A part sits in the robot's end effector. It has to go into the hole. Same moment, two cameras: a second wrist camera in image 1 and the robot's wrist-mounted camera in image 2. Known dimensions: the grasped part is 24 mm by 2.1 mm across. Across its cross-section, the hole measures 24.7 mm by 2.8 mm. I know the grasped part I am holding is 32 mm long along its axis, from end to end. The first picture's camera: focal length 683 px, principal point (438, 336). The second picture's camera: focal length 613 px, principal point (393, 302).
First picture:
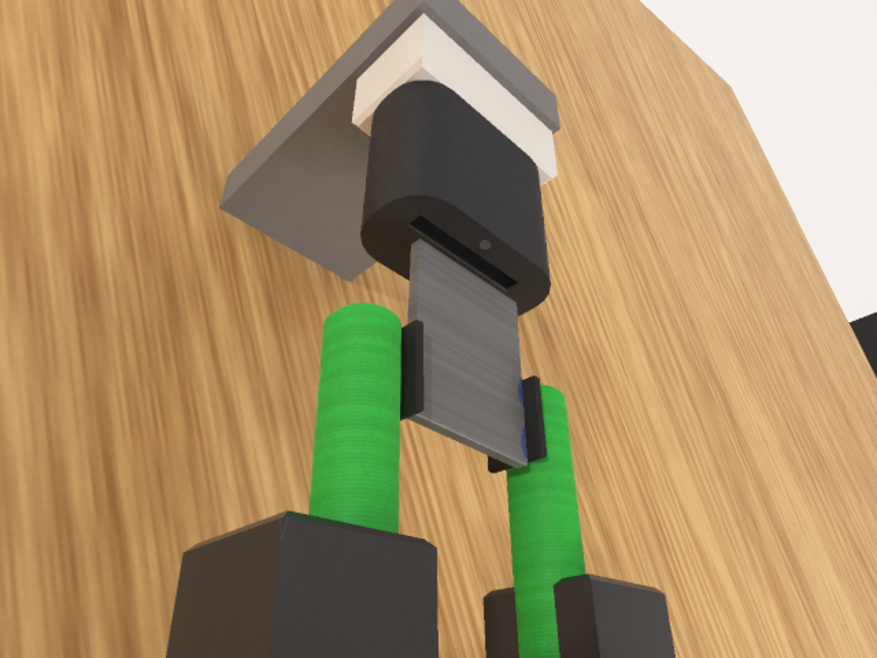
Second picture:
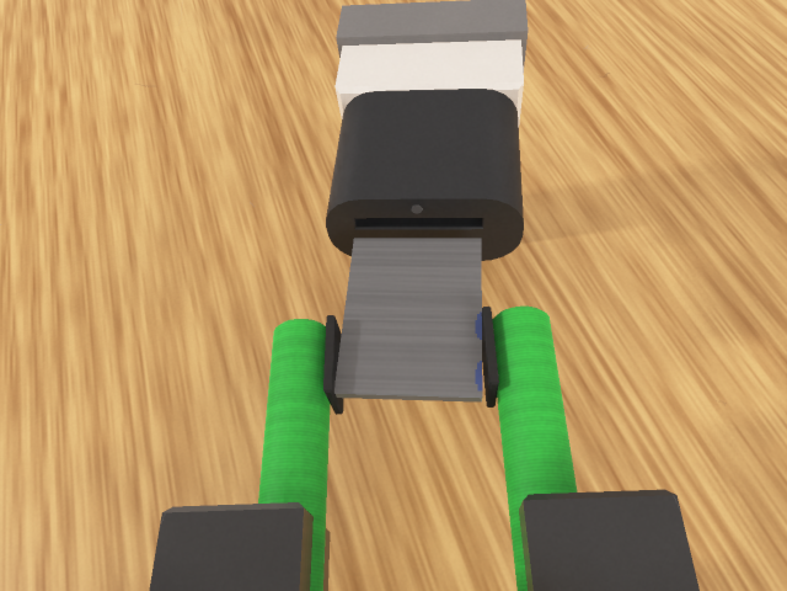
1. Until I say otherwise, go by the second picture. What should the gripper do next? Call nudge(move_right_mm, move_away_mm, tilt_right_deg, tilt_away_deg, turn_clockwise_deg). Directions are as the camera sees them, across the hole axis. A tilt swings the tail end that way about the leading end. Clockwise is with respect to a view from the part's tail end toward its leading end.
nudge(0.0, -0.1, 0, 0, 0)
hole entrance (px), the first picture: (466, 256)
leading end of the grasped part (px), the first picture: (466, 274)
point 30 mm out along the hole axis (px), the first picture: (469, 406)
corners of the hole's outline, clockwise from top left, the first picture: (409, 225), (420, 216), (518, 284), (506, 290)
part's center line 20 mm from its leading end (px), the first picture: (468, 373)
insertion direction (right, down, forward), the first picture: [0.01, -0.82, 0.57]
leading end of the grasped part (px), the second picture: (417, 240)
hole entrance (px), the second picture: (418, 223)
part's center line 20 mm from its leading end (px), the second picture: (411, 333)
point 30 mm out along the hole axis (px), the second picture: (409, 363)
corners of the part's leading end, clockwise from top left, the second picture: (354, 237), (481, 237), (480, 244), (355, 244)
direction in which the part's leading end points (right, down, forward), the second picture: [0.07, -0.85, 0.53]
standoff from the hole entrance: 4.1 mm
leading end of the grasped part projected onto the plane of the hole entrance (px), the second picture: (418, 223)
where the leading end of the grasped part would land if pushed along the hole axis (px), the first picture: (466, 256)
